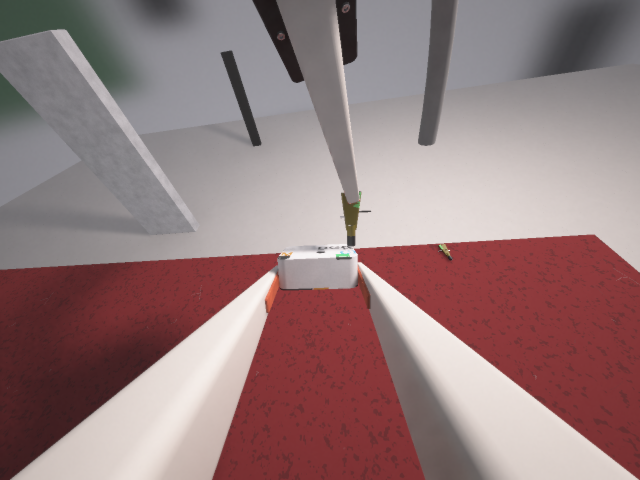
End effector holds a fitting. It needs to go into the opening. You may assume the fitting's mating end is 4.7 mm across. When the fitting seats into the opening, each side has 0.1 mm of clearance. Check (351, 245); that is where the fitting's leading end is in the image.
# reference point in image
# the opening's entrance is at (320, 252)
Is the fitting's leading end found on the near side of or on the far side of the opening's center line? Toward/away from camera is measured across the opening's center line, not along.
far side
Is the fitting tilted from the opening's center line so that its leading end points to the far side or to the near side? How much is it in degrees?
7.6 degrees to the far side
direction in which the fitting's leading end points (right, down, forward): [0.04, 0.96, 0.29]
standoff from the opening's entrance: 1.7 mm
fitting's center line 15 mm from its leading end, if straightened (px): (350, 218)
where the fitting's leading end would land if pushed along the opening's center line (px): (351, 248)
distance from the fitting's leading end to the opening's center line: 18.6 mm
